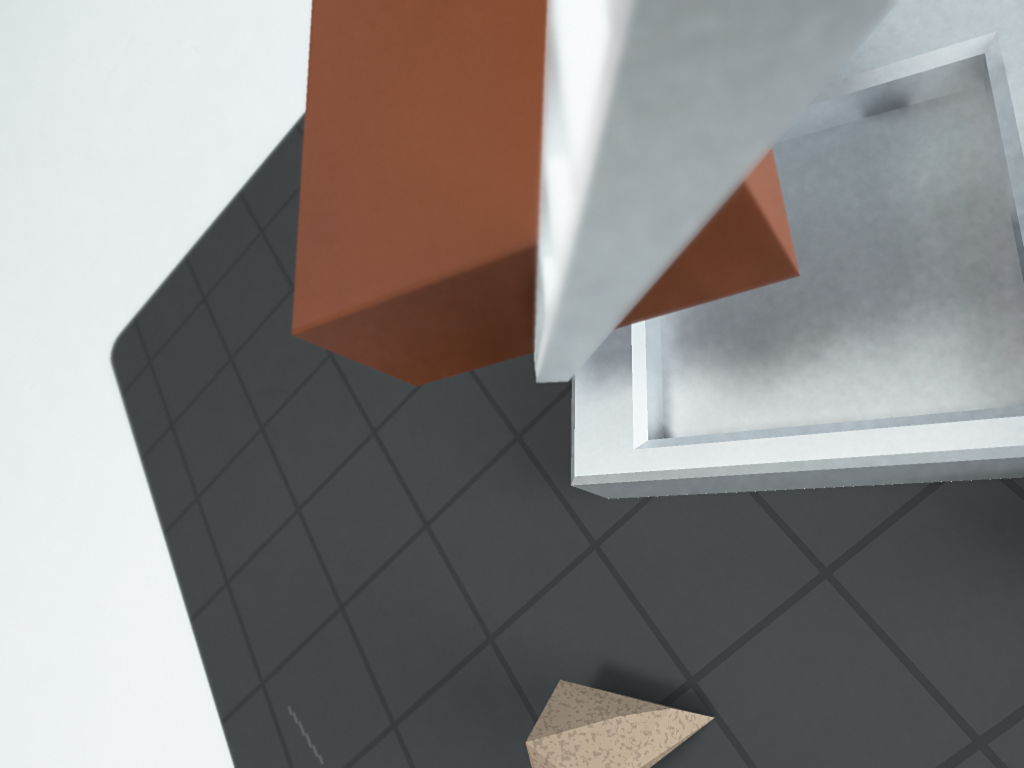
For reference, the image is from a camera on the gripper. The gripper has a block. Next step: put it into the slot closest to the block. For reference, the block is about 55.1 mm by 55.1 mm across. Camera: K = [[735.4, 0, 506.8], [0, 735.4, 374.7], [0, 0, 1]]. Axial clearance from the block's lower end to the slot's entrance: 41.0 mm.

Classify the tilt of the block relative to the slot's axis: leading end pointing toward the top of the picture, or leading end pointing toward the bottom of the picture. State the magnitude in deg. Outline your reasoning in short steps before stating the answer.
Leading end at [566, 164]
20 mm back along its center line: [488, 83]
If it were straight, that would be at [492, 81]
The difference has a component of 0.3 px toward the bottom of the picture
At about 6.65 px/mm, that's 0.3 / 6.65 = 0.0 mm
Its tail end leans asin(0.0 / 20) = 0° that way
=> 0 degrees

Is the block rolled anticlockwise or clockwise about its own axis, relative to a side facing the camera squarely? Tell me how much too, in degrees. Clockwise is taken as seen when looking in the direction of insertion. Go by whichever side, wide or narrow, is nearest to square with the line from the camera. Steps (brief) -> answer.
Across its leading end, its midline runs from [417, 228] to [758, 83]
Square to the camera, that would run from [436, 297] to [713, 14]
So it's rolled about 30° clockwise
=> clockwise, 30 degrees

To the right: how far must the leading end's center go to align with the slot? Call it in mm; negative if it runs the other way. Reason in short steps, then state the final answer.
Leading end at [566, 164], slot at [806, 250]
Gap along the axis ≈ 41.0 mm
Pushed straight in, it lands at [664, 276]
Its miss has a component of 144.5 px to the left
Scale that way ≈ 5.73 px/mm
Offset = 144.5 / 5.73 = 25.2 mm
=> 25.2

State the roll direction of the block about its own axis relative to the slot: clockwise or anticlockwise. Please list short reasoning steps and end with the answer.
Across its leading end, its midline runs from [417, 228] to [758, 83]
Matched to the slot, that would run from [417, 213] to [761, 101]
So it's rolled about 6° anticlockwise
=> anticlockwise

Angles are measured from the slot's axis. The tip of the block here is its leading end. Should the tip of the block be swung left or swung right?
It should be swung left.

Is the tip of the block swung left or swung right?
It's swung right.
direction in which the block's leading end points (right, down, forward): [0.54, 0.27, 0.80]
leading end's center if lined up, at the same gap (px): [744, 115]
